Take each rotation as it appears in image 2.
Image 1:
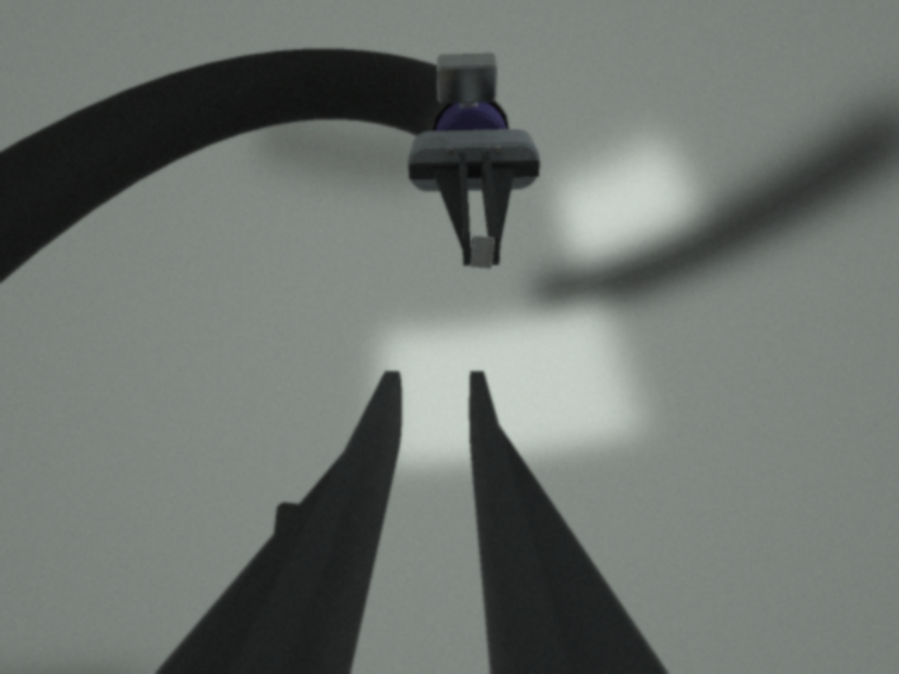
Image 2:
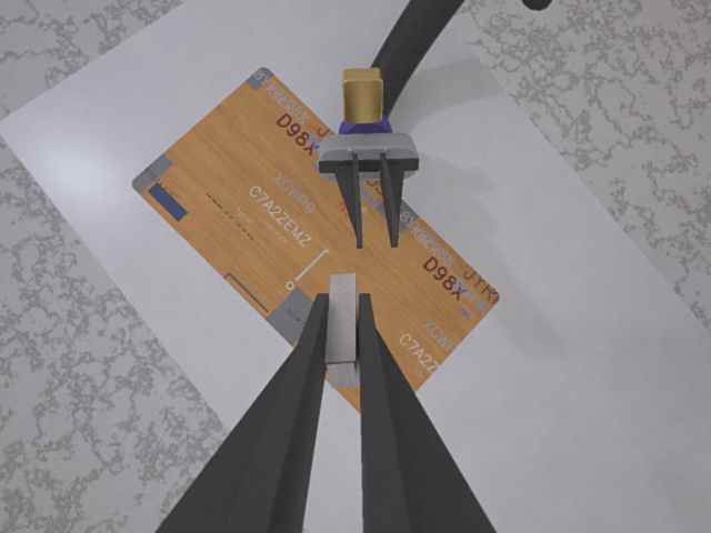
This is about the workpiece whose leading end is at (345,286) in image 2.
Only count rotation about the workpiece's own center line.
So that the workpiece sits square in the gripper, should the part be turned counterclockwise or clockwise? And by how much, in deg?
6.2° clockwise

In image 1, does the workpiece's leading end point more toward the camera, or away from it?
Toward
